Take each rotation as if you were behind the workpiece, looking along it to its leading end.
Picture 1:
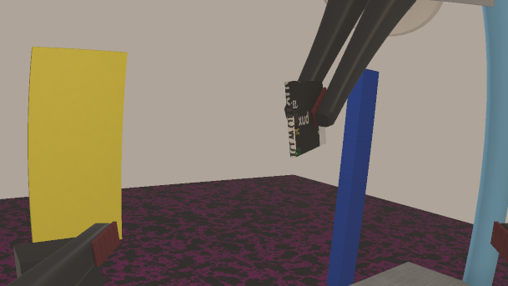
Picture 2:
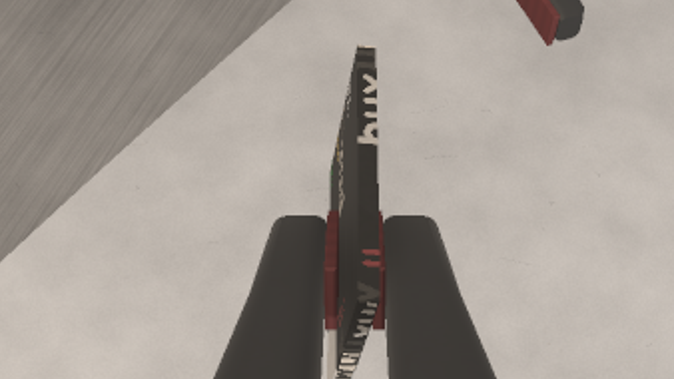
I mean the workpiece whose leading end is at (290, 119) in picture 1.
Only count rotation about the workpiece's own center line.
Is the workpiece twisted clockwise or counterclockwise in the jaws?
clockwise
